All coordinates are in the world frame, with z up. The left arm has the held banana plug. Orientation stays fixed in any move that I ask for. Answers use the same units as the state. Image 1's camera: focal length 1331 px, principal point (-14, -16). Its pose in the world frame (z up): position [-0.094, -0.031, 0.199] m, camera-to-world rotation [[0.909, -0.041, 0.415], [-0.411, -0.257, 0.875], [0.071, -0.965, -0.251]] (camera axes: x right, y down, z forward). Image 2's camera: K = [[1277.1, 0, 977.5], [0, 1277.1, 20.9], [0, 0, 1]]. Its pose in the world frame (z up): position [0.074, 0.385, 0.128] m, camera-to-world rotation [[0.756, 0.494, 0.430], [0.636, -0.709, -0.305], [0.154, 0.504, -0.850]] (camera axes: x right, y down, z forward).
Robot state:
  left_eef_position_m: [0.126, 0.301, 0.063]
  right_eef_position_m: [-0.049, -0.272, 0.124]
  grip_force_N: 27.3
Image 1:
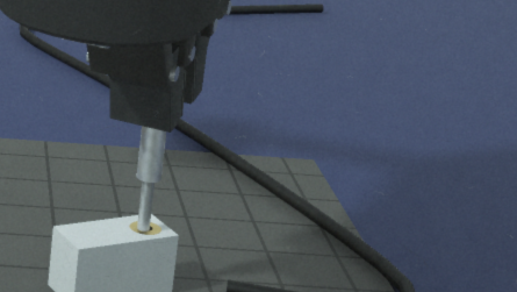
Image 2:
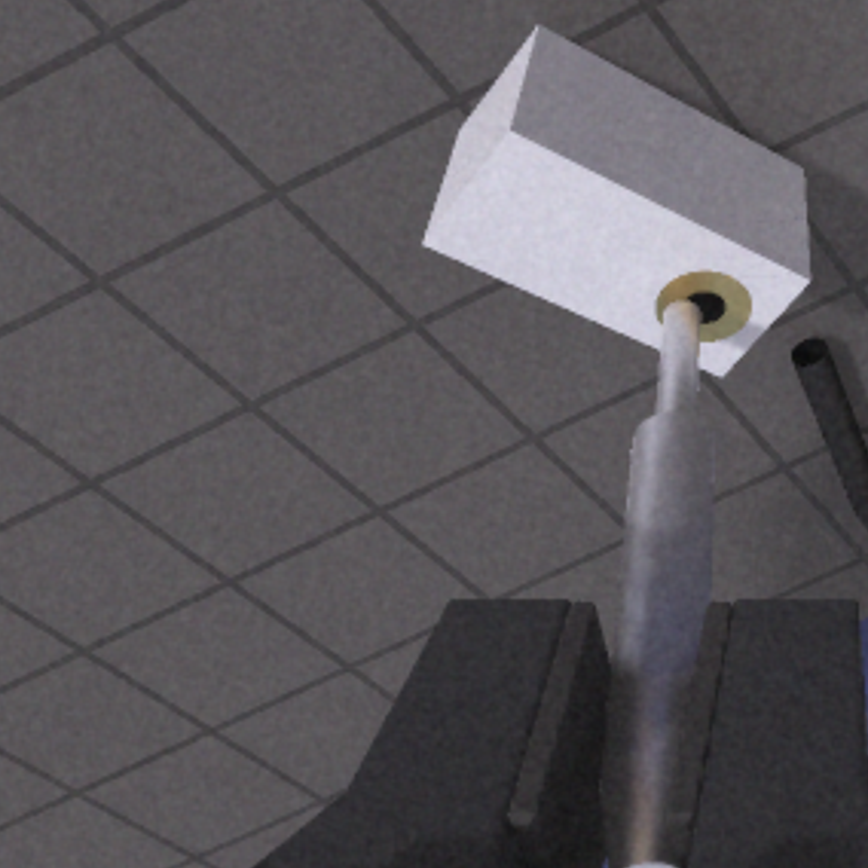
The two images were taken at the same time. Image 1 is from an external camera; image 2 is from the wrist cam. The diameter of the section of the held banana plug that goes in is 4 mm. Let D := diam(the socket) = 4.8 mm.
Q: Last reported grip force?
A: 27.3 N

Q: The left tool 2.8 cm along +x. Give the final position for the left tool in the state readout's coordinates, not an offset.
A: [0.154, 0.301, 0.063]
